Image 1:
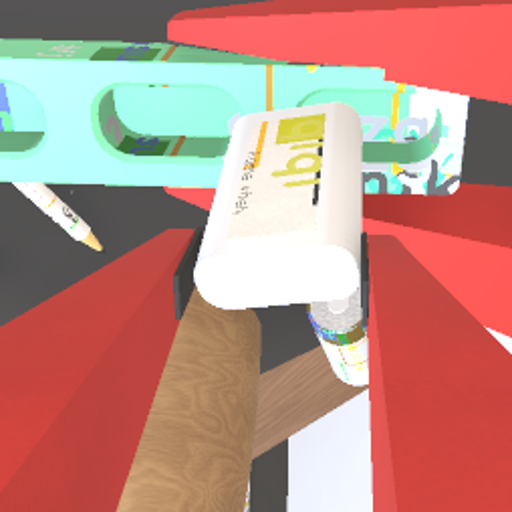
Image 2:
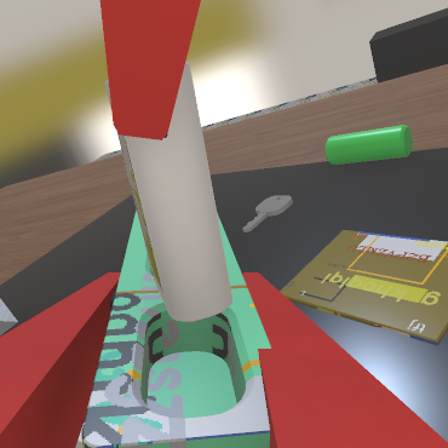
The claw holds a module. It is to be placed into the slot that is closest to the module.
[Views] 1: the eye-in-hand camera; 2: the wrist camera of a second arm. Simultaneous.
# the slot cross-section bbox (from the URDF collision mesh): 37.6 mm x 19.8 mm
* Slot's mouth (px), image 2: (190, 345)
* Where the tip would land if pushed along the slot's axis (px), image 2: (190, 302)
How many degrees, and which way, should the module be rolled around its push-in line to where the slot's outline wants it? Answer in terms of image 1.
11.2° clockwise.
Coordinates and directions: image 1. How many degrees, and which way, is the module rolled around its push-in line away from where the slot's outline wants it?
11.2° counterclockwise.
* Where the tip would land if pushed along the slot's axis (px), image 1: (298, 125)
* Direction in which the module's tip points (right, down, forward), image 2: [0.17, 0.93, 0.33]
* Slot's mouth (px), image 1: (369, 130)
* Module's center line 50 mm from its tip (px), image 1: (277, 276)
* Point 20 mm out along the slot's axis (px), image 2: (188, 258)
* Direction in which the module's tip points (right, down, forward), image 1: [0.05, -0.60, 0.80]
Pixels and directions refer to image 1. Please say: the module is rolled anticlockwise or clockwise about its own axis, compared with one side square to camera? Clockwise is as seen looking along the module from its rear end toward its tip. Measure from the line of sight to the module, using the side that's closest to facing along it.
Anticlockwise
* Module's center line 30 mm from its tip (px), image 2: (164, 170)
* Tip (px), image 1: (297, 132)
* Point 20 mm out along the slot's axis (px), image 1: (371, 166)
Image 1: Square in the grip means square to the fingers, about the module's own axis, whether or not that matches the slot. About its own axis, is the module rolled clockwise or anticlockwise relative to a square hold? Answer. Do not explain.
Anticlockwise
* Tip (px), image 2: (190, 288)
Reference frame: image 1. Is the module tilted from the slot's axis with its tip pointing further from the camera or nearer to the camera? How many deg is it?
Nearer, 9.9°
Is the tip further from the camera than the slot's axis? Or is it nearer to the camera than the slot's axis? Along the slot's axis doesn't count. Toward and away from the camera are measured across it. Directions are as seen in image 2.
Further
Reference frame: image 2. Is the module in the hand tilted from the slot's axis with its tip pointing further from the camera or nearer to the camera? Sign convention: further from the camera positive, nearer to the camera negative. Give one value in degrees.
-0.1
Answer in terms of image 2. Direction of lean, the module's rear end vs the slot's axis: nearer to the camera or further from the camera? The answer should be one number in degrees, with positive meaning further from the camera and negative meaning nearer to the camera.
0.1
